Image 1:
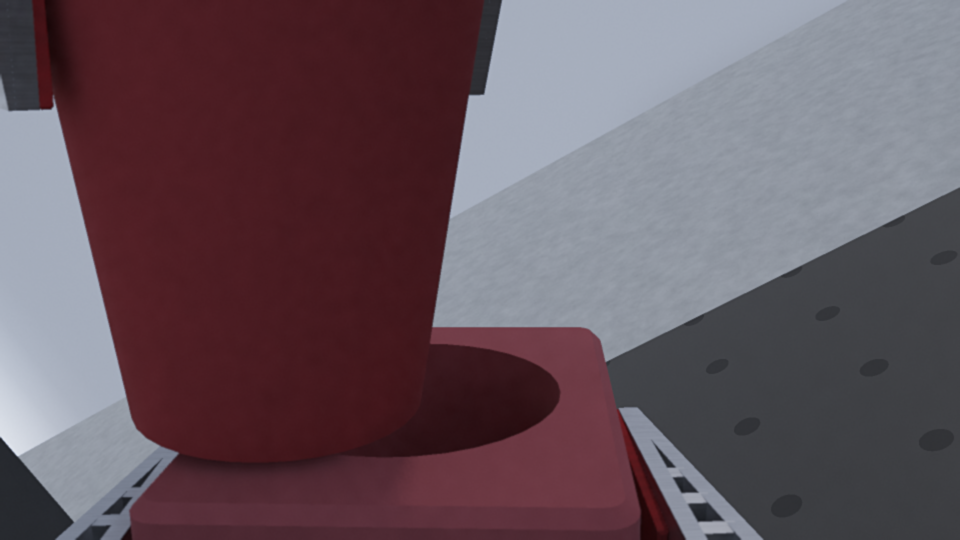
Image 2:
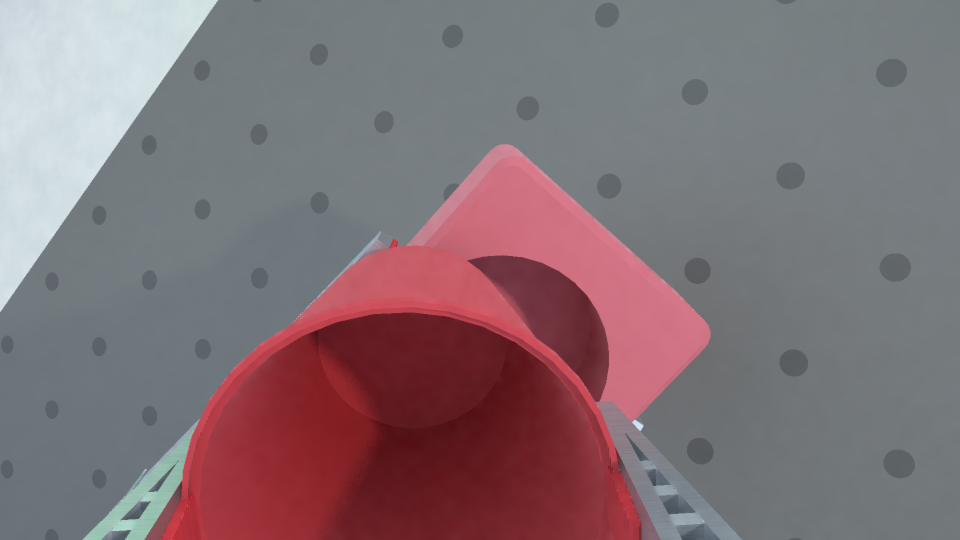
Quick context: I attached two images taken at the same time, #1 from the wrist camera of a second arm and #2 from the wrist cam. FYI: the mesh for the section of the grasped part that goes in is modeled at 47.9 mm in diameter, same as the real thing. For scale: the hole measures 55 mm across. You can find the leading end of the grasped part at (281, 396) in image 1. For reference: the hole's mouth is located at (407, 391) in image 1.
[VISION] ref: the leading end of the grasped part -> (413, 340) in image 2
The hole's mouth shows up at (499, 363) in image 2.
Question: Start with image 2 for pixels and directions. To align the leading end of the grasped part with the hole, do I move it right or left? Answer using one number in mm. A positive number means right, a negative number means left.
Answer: +21.0

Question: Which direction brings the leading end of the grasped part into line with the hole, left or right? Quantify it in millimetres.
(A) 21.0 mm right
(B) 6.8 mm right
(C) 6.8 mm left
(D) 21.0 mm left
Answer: A

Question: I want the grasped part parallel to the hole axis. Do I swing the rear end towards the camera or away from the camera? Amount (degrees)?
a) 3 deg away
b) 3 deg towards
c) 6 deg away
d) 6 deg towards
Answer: b

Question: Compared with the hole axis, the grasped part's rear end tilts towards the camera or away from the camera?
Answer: away

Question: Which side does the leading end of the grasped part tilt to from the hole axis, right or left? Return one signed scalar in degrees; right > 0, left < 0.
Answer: -1

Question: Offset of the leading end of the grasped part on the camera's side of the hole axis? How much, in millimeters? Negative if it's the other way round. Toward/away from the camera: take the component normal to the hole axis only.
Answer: +7.4

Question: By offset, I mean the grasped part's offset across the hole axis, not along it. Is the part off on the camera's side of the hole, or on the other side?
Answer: the camera's side
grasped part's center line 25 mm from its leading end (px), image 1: (276, 254)
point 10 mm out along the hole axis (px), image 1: (405, 337)
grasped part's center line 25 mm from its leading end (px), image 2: (411, 381)
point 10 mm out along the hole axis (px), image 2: (501, 377)
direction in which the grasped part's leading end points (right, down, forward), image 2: [-0.05, -0.28, 0.96]
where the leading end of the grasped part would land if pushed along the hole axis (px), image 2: (413, 337)
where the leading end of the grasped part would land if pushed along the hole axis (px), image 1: (282, 409)

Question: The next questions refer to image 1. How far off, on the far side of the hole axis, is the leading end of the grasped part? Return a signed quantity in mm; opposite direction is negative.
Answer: -4.2

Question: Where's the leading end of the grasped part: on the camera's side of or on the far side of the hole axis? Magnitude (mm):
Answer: 4.2 mm to the camera's side

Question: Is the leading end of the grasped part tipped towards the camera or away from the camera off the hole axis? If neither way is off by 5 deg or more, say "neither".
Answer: neither

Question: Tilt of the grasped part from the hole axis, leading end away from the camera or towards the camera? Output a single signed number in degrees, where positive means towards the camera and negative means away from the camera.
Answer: -2
